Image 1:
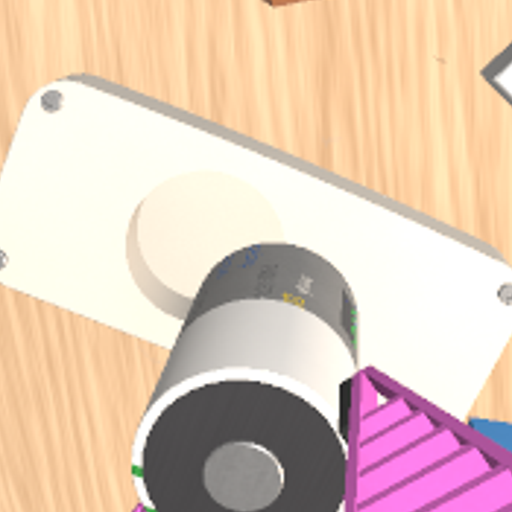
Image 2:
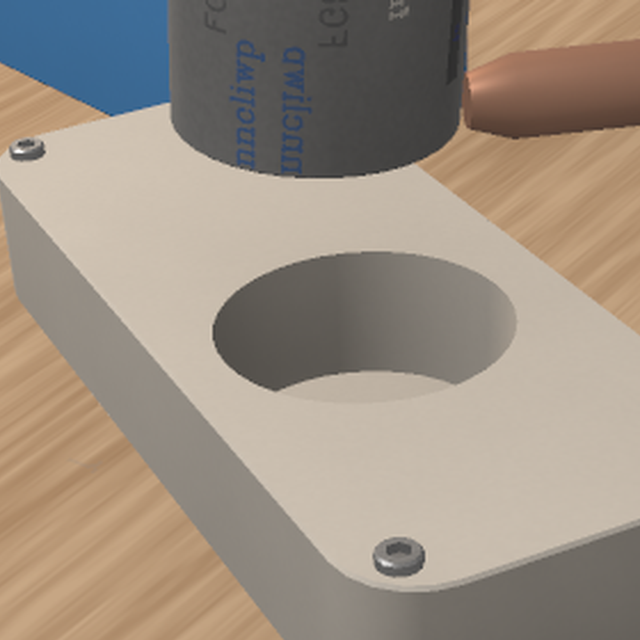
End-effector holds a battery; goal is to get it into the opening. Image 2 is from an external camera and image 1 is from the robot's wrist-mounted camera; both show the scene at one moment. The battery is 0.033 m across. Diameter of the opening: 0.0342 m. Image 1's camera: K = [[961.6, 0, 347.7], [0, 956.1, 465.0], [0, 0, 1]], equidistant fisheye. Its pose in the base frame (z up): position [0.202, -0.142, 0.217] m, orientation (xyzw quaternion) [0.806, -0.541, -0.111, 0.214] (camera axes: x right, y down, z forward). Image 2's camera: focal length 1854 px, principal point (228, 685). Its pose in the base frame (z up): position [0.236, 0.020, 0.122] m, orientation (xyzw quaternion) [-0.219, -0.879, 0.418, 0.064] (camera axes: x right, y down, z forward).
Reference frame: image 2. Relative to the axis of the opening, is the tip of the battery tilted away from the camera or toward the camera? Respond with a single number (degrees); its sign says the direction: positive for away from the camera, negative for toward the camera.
1

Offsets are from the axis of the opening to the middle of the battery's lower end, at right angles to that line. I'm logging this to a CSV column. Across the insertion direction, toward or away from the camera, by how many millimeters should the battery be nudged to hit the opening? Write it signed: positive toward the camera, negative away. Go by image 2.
18.0
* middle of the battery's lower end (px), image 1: (275, 320)
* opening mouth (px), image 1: (204, 248)
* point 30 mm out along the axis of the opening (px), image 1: (190, 290)
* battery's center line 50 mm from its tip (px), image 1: (250, 438)
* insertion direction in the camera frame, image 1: [-0.05, -0.46, 0.88]
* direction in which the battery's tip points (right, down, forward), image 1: [0.01, -0.50, 0.87]
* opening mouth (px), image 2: (363, 322)
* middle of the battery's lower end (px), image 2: (314, 116)
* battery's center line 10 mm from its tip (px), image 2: (317, 30)
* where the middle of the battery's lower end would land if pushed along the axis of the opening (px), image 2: (320, 250)
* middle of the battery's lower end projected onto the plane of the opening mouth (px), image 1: (276, 295)
